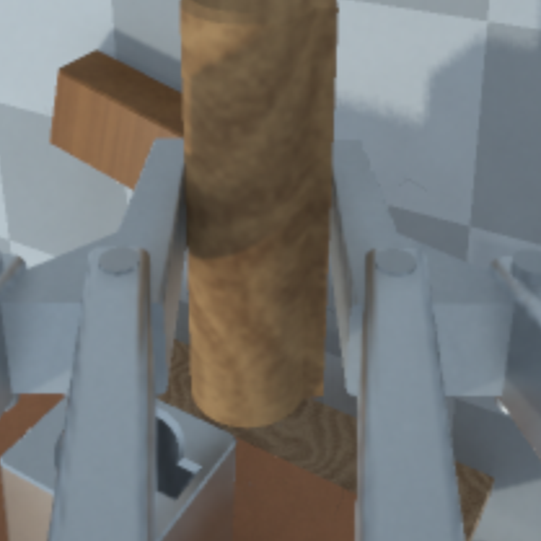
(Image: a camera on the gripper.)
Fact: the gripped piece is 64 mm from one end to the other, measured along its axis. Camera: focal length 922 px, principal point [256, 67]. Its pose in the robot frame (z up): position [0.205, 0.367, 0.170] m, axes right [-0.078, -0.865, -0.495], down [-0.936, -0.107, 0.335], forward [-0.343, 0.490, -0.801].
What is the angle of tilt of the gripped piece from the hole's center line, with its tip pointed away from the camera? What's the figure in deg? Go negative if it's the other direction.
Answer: -1
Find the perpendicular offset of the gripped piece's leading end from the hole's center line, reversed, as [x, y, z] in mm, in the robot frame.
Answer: [2.0, 15.0, 12.5]
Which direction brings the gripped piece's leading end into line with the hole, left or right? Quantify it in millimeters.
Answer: Left, 19.5 mm
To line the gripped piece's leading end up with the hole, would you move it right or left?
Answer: Left
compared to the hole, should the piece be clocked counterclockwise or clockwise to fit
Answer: clockwise
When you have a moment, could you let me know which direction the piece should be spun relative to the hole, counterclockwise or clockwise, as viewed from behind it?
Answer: Clockwise
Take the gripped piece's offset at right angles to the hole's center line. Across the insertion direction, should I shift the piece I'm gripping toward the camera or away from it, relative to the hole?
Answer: I should shift it toward the camera.
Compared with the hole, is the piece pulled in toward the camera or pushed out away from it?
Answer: Pushed out
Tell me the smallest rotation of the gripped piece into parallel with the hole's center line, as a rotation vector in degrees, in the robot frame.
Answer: [0, 0, -2]
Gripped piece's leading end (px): [247, 391]
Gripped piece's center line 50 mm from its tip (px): [247, 94]
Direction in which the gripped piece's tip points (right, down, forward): [0.00, 0.92, 0.39]
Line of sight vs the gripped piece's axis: 48°
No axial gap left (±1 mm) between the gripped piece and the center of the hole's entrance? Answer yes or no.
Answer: No
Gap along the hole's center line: 8.9 mm
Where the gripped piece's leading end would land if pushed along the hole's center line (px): [245, 434]
